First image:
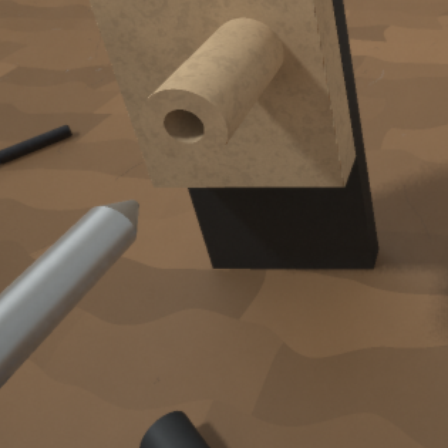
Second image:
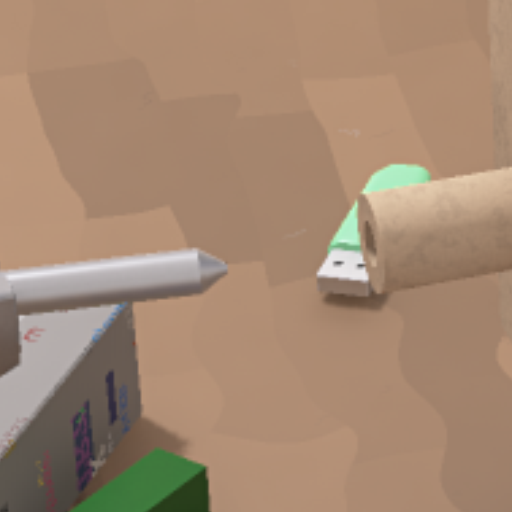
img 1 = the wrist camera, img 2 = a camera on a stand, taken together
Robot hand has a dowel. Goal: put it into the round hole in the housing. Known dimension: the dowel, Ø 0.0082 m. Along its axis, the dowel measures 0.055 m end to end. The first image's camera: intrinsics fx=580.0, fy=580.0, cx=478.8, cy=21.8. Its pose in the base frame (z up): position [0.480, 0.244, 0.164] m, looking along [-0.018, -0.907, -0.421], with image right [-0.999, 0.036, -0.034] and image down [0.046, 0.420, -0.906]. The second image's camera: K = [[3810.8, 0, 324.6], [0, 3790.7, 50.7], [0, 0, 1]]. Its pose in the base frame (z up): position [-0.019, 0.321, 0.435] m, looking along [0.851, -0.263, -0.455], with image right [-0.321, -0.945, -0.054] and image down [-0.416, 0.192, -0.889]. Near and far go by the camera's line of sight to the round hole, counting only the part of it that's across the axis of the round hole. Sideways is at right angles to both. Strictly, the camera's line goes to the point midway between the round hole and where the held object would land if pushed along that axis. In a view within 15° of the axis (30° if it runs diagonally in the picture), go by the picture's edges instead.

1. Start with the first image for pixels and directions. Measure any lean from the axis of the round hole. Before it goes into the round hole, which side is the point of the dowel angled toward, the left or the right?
It's angled toward the right.
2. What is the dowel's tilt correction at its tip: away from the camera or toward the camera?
The tip needs 7° away from the camera.
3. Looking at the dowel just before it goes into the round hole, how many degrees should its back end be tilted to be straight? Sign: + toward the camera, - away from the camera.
+7°
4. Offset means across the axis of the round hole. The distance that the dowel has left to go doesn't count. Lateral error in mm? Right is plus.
2 mm
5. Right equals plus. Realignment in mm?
-2 mm
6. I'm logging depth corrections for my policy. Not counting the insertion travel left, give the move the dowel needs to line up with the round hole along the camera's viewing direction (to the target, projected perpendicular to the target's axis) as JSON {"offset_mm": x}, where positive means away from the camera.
{"offset_mm": 8}
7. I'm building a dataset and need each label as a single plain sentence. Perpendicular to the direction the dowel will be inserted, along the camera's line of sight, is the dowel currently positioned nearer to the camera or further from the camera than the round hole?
It is positioned nearer to the camera.
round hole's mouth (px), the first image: [184, 126]
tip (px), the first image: [134, 203]
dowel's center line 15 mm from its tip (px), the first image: [58, 280]
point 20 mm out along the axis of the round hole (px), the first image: [128, 192]
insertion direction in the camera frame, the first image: [0.03, -0.42, 0.91]
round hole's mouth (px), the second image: [370, 243]
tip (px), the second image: [227, 268]
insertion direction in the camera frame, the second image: [0.97, -0.16, 0.20]
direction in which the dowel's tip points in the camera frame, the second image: [0.99, -0.11, 0.06]
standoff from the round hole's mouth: 28 mm
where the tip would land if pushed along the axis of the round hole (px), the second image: [379, 240]
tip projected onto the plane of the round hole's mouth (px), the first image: [211, 108]
